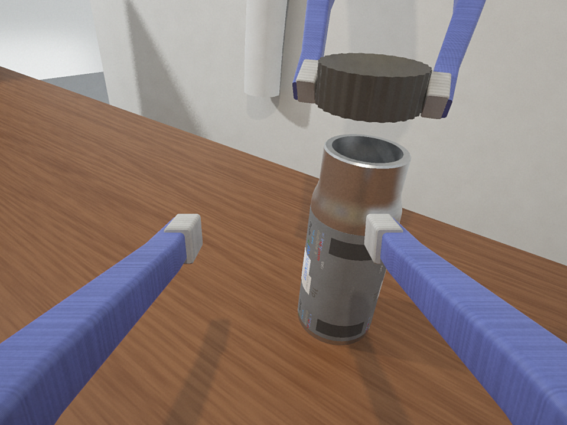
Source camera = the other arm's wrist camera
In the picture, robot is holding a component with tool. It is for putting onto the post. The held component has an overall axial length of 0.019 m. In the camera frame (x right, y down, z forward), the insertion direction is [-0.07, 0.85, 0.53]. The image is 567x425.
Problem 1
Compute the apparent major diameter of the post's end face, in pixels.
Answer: 85
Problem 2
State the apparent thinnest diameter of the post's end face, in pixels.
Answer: 29
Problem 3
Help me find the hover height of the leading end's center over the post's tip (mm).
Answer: 20.8
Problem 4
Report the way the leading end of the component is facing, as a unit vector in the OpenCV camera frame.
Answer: [-0.03, 0.83, 0.56]
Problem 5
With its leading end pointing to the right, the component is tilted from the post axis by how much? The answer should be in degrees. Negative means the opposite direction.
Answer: +1
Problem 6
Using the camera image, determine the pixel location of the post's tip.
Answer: (367, 148)
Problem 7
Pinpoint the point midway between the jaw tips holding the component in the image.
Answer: (367, 99)
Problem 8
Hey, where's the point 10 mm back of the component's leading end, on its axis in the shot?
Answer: (370, 83)
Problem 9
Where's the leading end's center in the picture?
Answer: (367, 104)
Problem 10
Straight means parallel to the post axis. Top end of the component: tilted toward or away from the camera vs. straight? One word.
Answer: toward
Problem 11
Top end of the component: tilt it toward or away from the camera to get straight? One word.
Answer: away
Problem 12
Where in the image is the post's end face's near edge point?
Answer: (364, 164)
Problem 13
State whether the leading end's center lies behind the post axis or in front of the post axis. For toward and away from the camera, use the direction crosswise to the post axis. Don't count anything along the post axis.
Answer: Behind
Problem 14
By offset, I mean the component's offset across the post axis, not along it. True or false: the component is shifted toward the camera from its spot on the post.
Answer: False
